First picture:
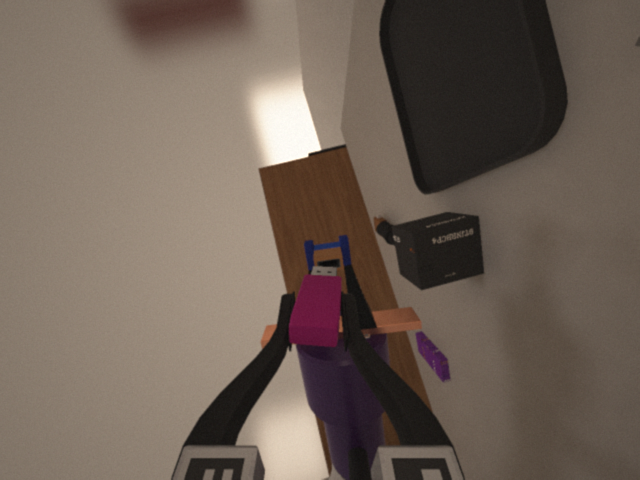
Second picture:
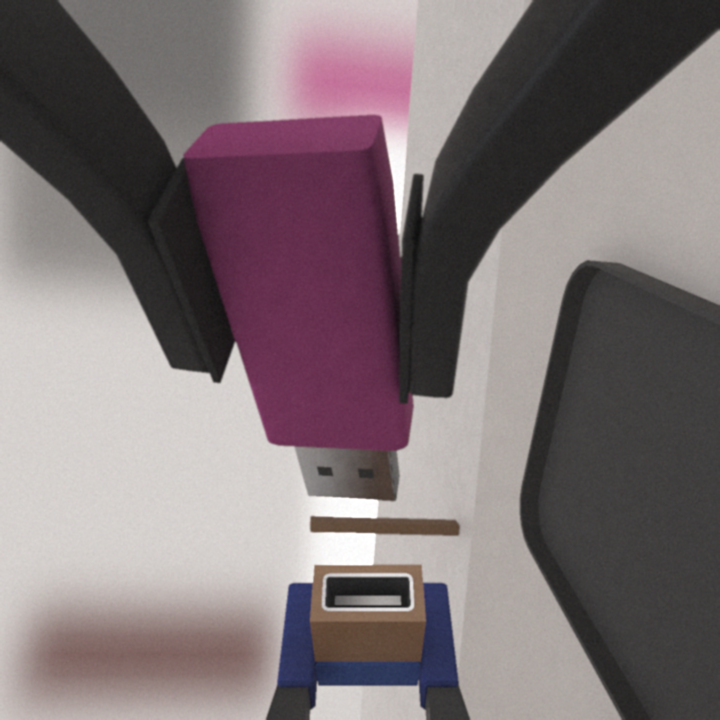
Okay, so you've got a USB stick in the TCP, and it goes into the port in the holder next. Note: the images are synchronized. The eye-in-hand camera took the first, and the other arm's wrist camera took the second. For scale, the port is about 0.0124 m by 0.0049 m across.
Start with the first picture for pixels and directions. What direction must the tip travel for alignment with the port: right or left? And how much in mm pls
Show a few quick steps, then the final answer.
Tip at (325, 270), port at (328, 264)
Gap along the axis ≈ 17.9 mm
Pushed straight in, it lands at (324, 256)
Its miss has a component of 4.0 px left
Scale that way ≈ 1.75 px/mm
Offset = 4.0 / 1.75 = 2.3 mm
Answer: 2.3 mm right
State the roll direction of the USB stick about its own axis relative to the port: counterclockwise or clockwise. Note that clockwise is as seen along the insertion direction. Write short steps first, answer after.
Across its tip, its midline runs from (313, 270) to (337, 271)
Matched to the port, that would run from (313, 271) to (336, 269)
So it's rolled about 9° clockwise
Answer: Clockwise
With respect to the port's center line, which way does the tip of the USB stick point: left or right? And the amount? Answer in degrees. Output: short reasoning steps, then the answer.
Tip at (325, 270)
30 mm back along its center line: (318, 305)
If it were straight, that would be at (327, 305)
The difference has a component of 8.4 px left
At about 2.53 px/mm, that's 8.4 / 2.53 = 3.3 mm
Its back end leans asin(3.3 / 30) = 6° that way, so its tip points right
Answer: 6 degrees right
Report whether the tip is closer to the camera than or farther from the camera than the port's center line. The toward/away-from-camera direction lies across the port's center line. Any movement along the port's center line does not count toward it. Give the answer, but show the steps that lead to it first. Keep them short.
The first picture: tip at (325, 270), port at (328, 264)
The second picture: tip at (354, 486), port at (367, 591)
Let g be the gap along the axis, d the offset away from the first picture's camera, and s the offset to the right in the first picture
s ≈ -2.3 mm
In the first picture it looks 3.0 mm out along the axis: 0.43 g + 0.9 d + 0.02 s = 3.0
In the second picture it looks 13.3 mm out along the axis: 0.48 g - 0.88 d - 0.07 s = 13.3
Solving: g = 17.9 mm, d = -5.2 mm
Answer: Closer
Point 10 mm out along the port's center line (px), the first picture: (329, 272)
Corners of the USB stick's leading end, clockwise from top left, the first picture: (313, 266), (337, 267), (336, 275), (313, 274)
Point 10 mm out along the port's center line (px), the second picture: (367, 554)
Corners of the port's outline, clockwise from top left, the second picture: (326, 576), (409, 576), (411, 608), (324, 608)
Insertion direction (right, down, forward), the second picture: [0.00, 0.75, 0.66]
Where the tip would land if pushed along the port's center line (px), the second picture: (355, 558)
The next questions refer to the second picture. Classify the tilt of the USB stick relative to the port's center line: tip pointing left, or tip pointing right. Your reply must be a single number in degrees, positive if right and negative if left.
6
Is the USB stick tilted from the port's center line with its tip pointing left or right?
Right
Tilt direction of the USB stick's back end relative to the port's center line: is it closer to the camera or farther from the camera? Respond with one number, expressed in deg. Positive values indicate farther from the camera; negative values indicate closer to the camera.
1
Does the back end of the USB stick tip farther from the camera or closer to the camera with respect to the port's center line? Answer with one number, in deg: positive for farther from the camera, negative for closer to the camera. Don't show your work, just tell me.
1
